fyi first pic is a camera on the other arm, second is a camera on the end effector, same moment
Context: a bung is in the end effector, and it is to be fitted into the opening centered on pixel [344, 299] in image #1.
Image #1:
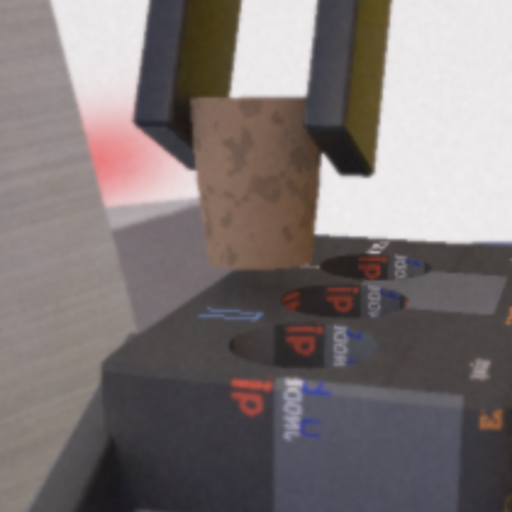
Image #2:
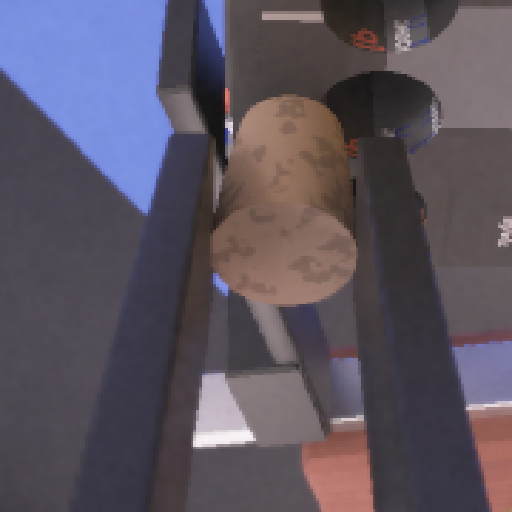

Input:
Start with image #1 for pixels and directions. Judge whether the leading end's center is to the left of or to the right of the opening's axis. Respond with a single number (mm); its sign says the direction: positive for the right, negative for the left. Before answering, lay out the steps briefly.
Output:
Leading end at (260, 262), opening at (344, 299)
Gap along the axis ≈ 4.9 mm
Pushed straight in, it lands at (260, 292)
Its miss has a component of 83.5 px to the left
Scale that way ≈ 6.45 px/mm
Offset = 83.5 / 6.45 = 12.9 mm
So: -12.9

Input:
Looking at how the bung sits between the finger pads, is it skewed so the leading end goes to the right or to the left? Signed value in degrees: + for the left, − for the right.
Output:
-2

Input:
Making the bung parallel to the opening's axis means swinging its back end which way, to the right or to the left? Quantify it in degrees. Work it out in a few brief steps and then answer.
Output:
Leading end at (260, 262)
20 mm back along its center line: (257, 132)
If it were straight, that would be at (259, 132)
The difference has a component of 2.4 px to the left
At about 6.61 px/mm, that's 2.4 / 6.61 = 0.4 mm
Its back end leans asin(0.4 / 20) = 1° that way, so its leading end points to the right
So: 1° right

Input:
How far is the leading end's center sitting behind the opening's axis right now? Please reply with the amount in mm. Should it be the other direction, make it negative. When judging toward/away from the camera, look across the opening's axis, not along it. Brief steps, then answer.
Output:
Image #1: leading end at (260, 262), opening at (344, 299)
Image #2: leading end at (290, 136), opening at (378, 118)
Let g be the gap along the axis, d the offset away from image #1's camera, and s the offset to the right in image #1
s ≈ -12.9 mm
In image #1 it looks 5.7 mm out along the axis: 0.96 g + 0.26 d + 0.01 s = 5.7
In image #2 it looks 1.9 mm out along the axis: 0.7 g - 0.7 d - 0.11 s = 1.9
Solving: g = 4.9 mm, d = 4.2 mm
So: +4.2

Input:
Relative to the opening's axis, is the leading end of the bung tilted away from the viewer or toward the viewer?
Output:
Toward

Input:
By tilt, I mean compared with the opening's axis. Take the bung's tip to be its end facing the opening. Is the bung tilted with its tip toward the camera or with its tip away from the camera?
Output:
It's tilted 6° with its tip toward the camera.

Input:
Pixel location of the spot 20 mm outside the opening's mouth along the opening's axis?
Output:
(346, 169)

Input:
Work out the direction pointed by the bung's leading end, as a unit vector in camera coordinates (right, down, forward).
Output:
[0.01, 0.99, 0.17]

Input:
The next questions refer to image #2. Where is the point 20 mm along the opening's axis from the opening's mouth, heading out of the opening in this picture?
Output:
(385, 215)

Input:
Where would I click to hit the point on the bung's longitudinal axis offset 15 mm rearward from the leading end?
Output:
(286, 204)

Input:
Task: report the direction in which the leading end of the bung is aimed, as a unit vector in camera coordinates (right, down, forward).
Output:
[0.04, -0.63, 0.77]

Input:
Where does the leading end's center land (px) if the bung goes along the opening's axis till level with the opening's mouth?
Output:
(290, 114)

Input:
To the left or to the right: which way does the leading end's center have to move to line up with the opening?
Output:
Right

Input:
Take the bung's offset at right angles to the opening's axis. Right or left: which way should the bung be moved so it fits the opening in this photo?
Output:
right

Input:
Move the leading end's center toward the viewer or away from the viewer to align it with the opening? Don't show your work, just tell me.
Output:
Away
